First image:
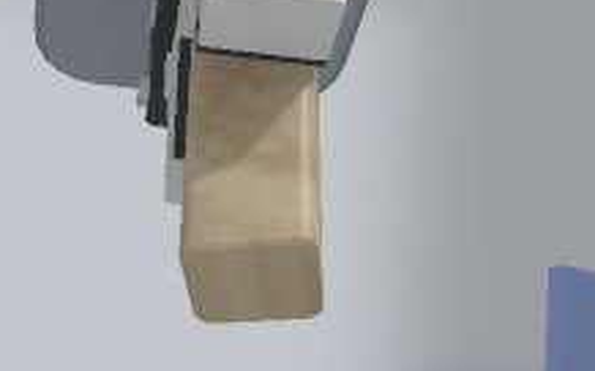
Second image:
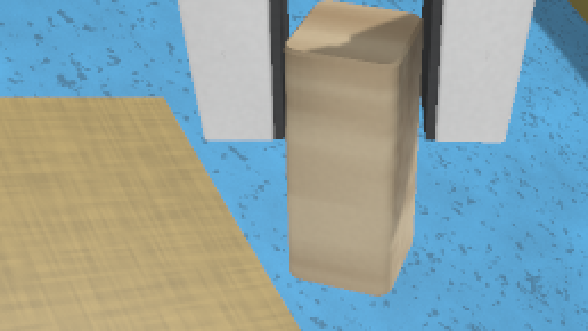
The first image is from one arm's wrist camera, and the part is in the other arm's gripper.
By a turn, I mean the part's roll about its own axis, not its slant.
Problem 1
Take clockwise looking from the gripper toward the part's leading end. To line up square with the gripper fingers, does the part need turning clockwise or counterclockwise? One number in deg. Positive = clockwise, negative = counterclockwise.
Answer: -17.8
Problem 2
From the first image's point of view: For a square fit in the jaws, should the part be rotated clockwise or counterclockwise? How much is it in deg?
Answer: 17.8 degrees clockwise
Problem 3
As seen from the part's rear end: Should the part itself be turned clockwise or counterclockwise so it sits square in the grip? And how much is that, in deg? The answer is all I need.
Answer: 17.8 degrees counterclockwise
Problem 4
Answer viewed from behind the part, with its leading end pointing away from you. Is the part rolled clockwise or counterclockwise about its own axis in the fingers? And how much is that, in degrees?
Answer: 17.8 degrees clockwise
